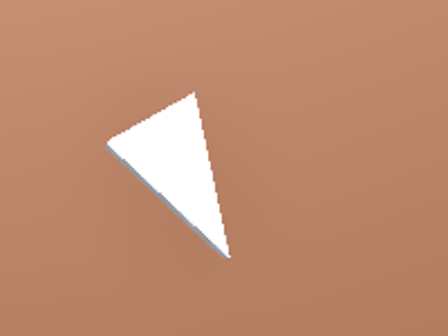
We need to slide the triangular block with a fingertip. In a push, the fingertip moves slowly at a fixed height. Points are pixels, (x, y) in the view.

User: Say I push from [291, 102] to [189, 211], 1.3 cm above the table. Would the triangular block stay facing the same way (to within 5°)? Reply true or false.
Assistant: false
